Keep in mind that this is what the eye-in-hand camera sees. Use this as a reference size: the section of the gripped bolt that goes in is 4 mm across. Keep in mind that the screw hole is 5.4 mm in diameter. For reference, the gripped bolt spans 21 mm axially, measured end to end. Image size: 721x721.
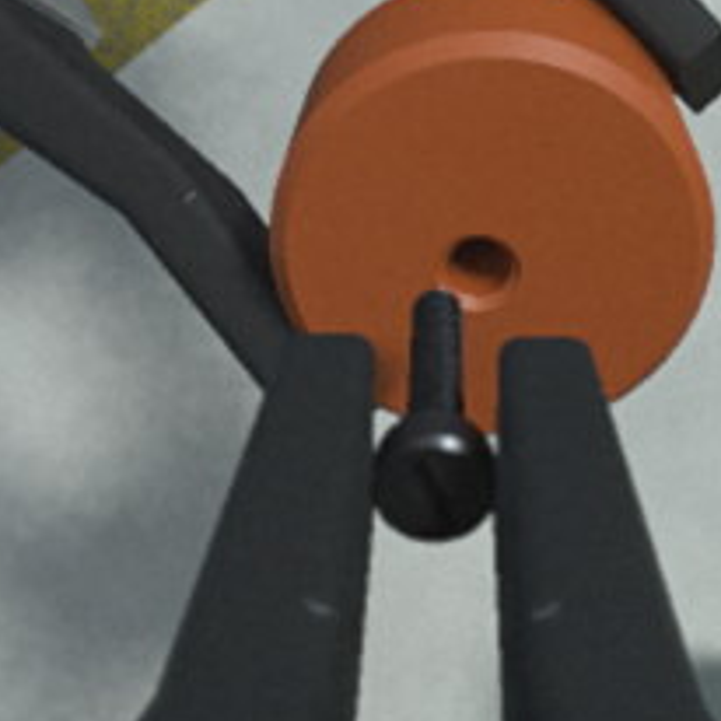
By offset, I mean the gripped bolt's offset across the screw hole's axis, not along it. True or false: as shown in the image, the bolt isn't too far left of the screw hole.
False

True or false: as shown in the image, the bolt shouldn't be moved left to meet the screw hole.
True

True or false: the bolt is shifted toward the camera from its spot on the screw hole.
True
